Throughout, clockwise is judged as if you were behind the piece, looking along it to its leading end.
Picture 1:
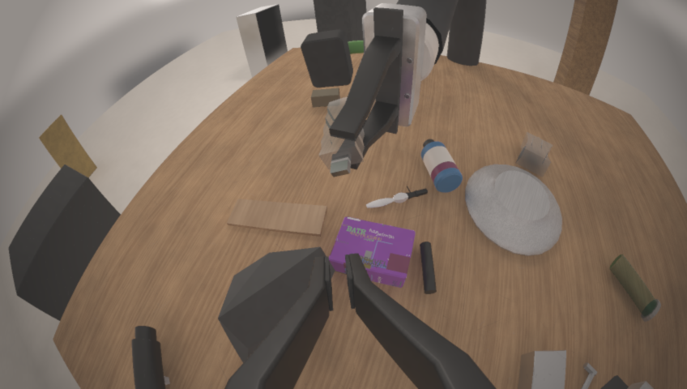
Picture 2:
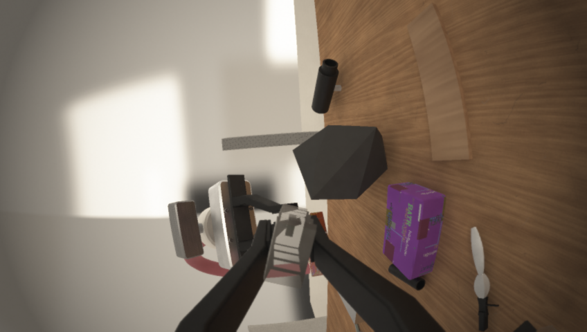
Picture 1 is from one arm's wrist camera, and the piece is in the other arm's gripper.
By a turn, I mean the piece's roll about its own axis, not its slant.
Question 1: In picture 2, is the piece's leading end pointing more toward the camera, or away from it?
Away
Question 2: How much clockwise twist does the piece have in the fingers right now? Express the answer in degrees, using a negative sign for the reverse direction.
18
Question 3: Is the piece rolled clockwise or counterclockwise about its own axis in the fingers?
Clockwise
